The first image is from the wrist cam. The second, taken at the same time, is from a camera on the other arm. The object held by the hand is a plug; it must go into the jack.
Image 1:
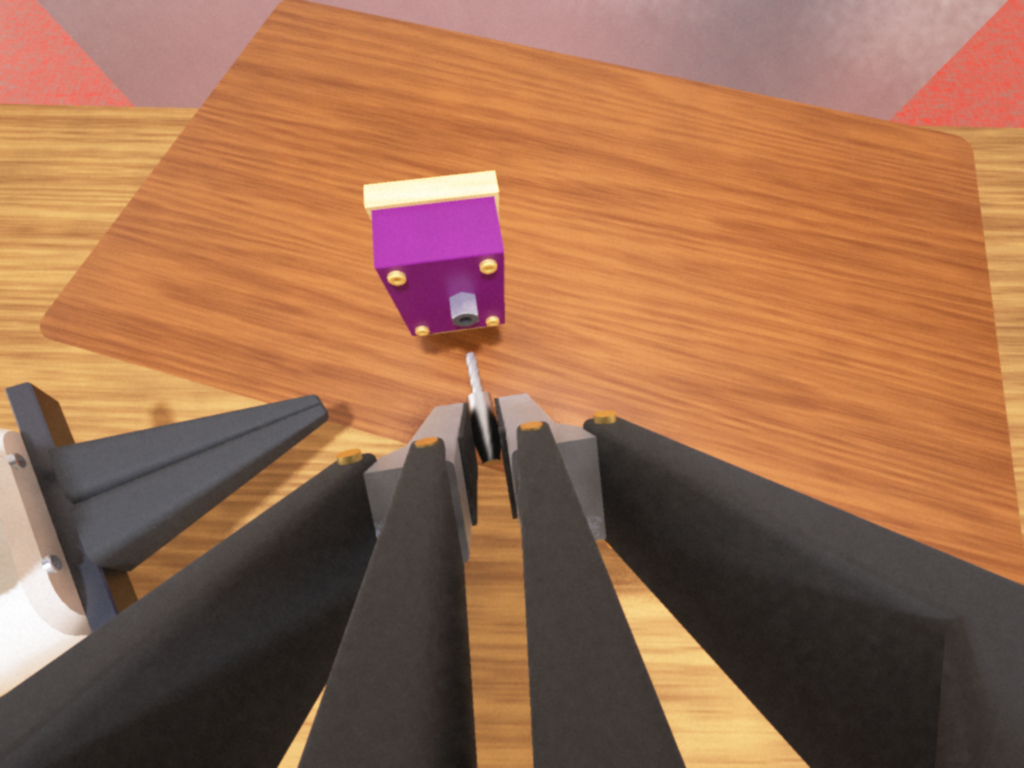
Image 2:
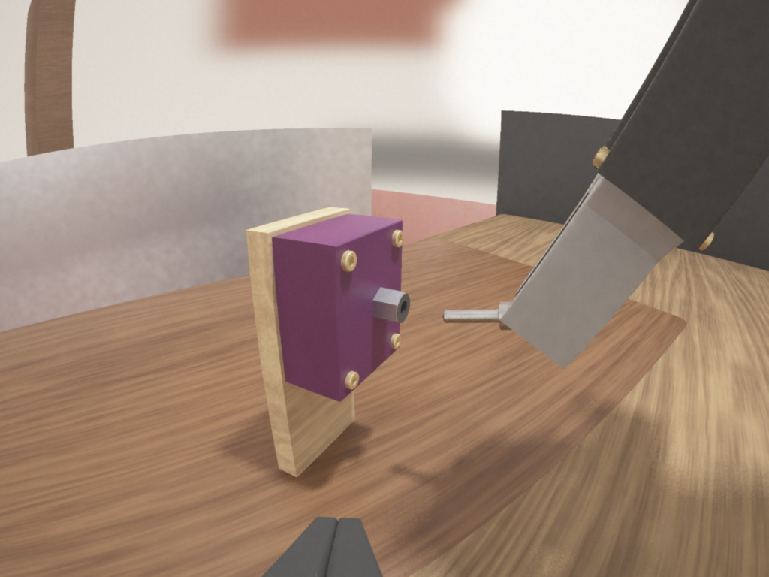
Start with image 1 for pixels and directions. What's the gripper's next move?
Tilt the plug's back end 3.0° left and 11.6° away from the camera, pivoting on its leading end. Then guide it straight in.
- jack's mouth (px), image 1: [465, 320]
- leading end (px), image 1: [470, 354]
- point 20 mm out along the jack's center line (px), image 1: [472, 370]
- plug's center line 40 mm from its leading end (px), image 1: [491, 459]
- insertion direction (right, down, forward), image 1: [-0.16, -0.94, 0.30]
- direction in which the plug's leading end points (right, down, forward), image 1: [-0.22, -0.85, 0.48]
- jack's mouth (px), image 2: [403, 308]
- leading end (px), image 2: [444, 316]
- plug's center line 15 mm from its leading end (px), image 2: [491, 316]
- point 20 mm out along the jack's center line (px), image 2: [462, 320]
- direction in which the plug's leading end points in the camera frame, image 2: [-0.89, 0.03, 0.45]
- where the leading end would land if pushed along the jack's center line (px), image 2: [403, 307]
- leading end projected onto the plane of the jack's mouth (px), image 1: [465, 320]
